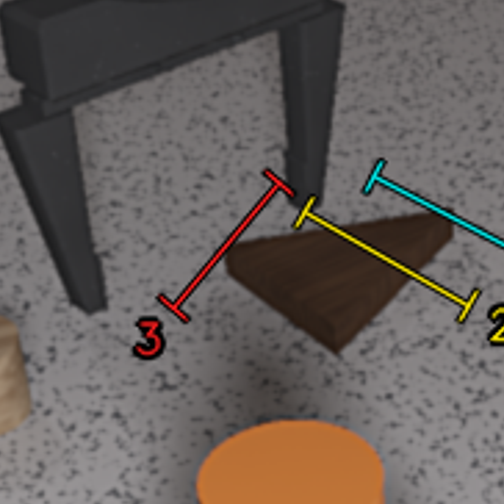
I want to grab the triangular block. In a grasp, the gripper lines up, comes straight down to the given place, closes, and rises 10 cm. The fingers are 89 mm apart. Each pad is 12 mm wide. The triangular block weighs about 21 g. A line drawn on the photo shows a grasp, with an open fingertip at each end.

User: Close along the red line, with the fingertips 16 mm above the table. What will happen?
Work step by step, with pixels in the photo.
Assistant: Open fingertips: (173, 308) and (279, 183)
Way in: clear.
Between the pads: nothing. They close 3 mm short of it.
Answer: The fingers miss it, and close on air.
